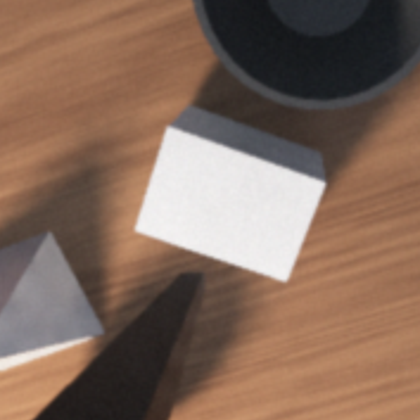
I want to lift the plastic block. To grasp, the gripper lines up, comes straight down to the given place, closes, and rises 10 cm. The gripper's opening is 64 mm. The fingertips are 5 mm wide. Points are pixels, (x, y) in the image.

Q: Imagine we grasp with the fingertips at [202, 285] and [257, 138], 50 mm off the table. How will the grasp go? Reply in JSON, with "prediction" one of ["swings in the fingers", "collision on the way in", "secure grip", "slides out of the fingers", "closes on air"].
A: {"prediction": "closes on air"}
